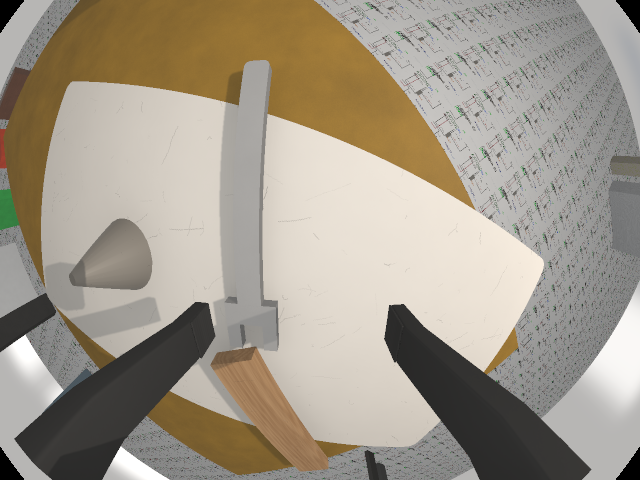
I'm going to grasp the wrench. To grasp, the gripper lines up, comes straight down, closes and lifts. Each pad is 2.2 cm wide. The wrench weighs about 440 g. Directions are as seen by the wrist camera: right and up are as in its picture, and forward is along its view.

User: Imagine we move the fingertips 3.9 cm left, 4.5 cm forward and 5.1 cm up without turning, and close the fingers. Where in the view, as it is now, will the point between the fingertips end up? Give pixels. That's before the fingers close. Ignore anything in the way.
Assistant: (249, 232)

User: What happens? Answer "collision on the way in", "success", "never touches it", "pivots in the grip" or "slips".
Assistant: success

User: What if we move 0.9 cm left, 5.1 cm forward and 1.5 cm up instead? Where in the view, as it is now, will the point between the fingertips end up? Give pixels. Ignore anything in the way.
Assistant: (291, 281)

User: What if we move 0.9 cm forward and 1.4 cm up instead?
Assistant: (298, 296)

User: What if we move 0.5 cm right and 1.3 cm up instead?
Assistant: (305, 302)

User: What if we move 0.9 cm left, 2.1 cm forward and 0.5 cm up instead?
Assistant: (285, 305)

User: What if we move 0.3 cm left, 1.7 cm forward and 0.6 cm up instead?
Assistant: (295, 306)

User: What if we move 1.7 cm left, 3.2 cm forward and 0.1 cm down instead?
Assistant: (276, 308)

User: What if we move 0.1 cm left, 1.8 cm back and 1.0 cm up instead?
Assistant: (290, 319)
